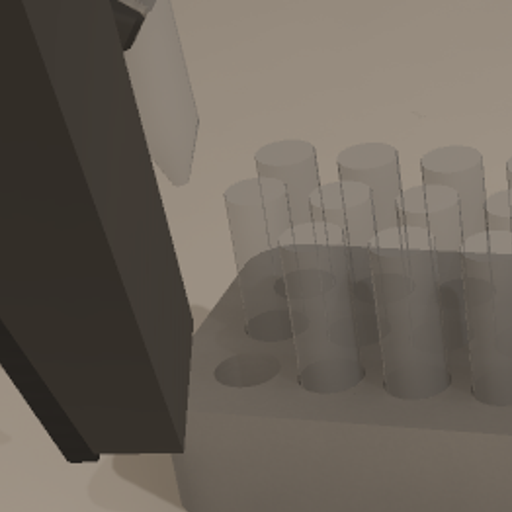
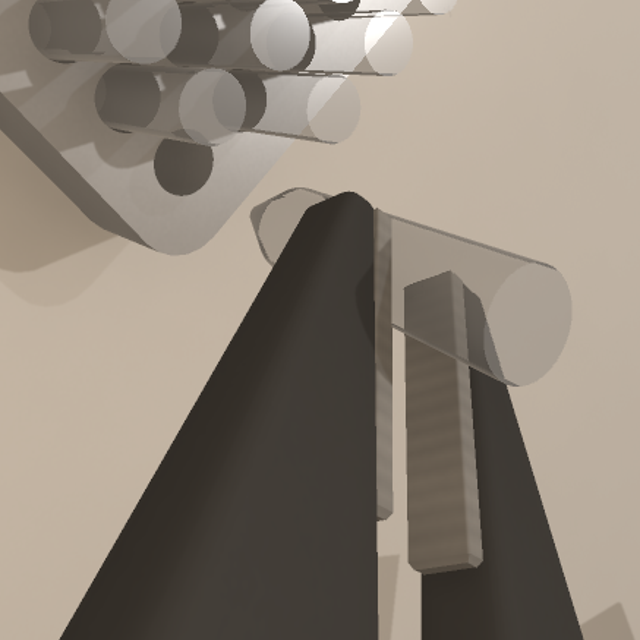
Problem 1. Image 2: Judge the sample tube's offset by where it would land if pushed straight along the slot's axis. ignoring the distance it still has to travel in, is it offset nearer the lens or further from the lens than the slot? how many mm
nearer the lens, 6 mm

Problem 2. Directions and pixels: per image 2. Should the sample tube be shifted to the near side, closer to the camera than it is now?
No

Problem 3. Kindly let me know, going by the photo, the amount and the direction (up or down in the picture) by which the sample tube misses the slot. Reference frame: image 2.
Down, 4 mm

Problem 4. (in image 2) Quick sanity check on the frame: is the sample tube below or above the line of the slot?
Below

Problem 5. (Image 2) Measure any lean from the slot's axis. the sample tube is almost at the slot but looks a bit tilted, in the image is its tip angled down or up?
its tip is angled up.

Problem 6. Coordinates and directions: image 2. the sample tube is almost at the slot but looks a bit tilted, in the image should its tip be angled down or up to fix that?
its tip should be angled down.

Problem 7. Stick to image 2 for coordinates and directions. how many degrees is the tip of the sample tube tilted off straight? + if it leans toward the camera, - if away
-5°

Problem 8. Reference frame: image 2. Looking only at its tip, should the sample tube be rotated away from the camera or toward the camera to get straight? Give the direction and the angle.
Toward the camera, 5°

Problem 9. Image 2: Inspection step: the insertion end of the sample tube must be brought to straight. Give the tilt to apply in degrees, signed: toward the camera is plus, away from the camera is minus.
5°
